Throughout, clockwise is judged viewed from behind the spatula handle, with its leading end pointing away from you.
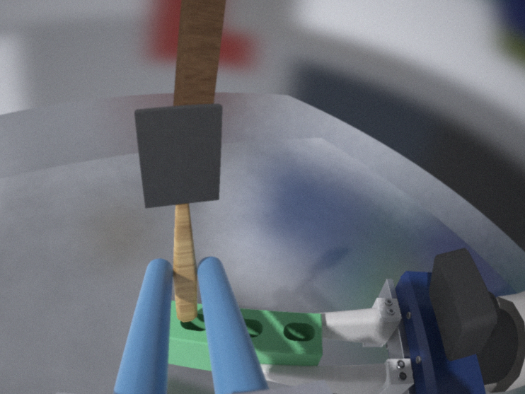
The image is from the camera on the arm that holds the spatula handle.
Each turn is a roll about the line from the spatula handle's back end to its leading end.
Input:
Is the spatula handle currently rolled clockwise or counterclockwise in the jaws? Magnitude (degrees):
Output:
counterclockwise, 7.4 degrees
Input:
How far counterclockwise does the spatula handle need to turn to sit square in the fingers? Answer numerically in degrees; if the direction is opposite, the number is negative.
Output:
-7.4
